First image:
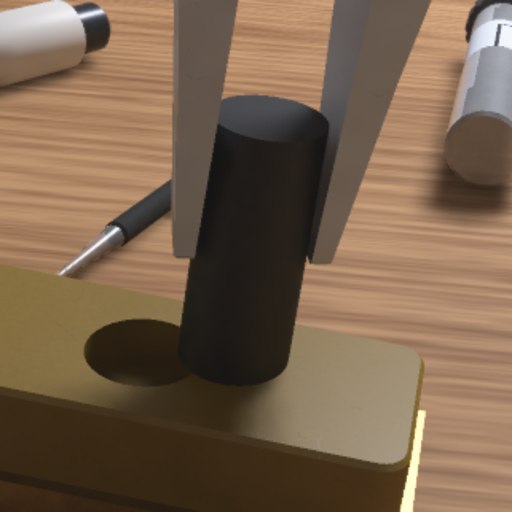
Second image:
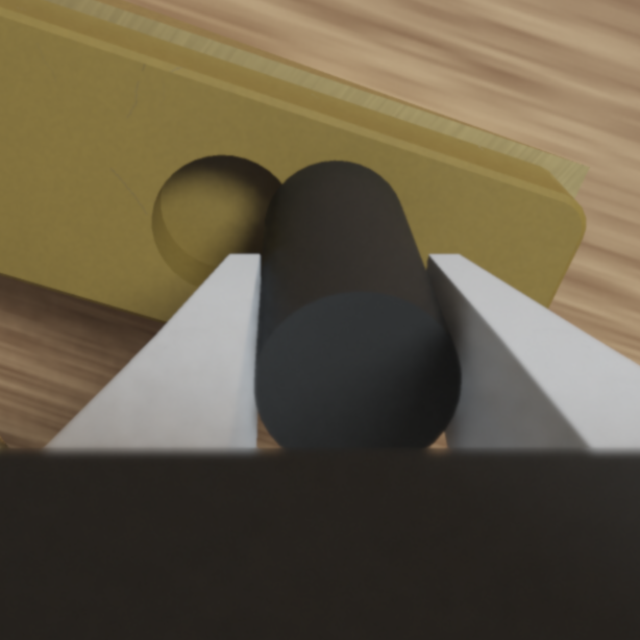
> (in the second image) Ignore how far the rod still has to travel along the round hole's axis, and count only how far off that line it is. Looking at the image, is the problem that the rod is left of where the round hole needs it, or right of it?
It's right of it.

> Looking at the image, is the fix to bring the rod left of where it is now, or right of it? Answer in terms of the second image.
The fix is to bring it left.
